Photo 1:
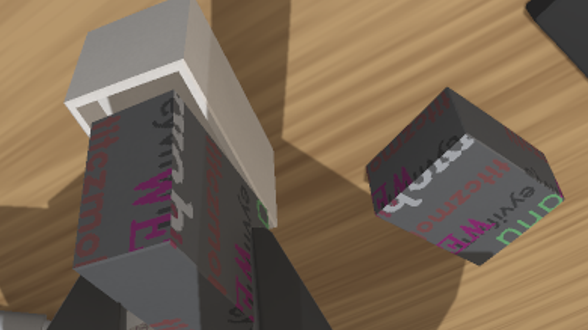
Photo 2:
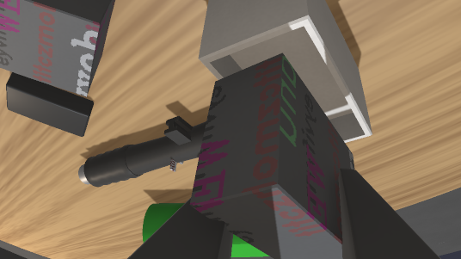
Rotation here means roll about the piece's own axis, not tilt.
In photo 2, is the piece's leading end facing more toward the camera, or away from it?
away
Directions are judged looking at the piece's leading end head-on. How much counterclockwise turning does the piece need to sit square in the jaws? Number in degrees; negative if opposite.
+29
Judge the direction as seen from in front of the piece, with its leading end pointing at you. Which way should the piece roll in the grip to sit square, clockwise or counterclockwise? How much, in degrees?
29 degrees counterclockwise
